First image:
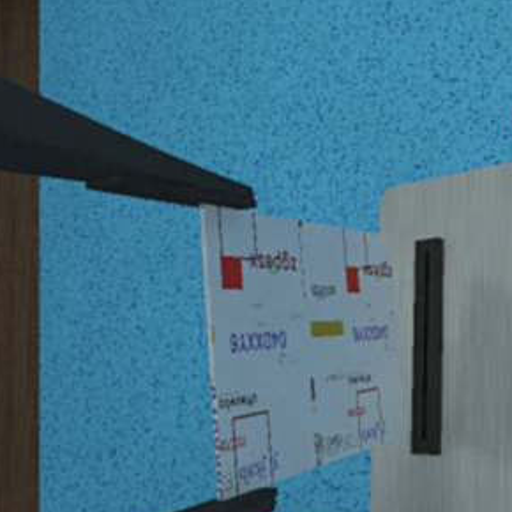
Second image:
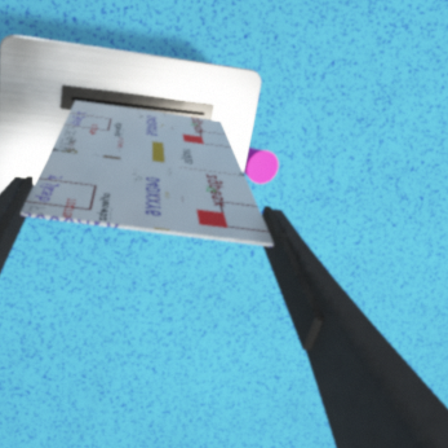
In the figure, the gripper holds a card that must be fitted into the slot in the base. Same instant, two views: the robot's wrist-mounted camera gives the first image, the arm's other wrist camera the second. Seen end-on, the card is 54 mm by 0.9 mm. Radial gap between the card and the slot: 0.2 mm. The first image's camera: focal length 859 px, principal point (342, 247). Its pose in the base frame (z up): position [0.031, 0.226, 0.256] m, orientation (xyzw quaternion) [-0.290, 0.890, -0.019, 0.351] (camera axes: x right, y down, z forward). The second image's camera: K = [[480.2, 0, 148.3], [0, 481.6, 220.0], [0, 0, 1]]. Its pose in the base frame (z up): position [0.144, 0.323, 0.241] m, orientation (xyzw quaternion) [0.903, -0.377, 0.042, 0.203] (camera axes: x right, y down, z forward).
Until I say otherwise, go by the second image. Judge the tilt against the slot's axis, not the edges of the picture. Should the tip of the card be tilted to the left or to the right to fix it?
The tip should be tilted to the left.
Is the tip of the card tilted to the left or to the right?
The tip is tilted to the right.
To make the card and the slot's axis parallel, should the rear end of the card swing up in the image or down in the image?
up
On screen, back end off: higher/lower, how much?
Lower, 9.1°
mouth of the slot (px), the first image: (425, 342)
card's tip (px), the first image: (396, 334)
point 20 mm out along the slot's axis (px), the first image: (385, 331)
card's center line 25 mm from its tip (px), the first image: (355, 337)
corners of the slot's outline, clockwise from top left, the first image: (425, 254), (429, 254), (426, 436), (422, 436)
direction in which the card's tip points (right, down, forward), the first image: [0.45, 0.06, 0.89]
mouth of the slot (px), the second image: (140, 106)
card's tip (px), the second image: (149, 111)
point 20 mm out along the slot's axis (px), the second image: (152, 113)
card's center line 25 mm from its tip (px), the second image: (149, 134)
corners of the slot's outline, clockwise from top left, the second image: (74, 97), (202, 112), (201, 115), (74, 100)
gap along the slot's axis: 15 mm
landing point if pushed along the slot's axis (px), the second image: (140, 106)
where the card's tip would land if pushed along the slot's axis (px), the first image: (426, 343)
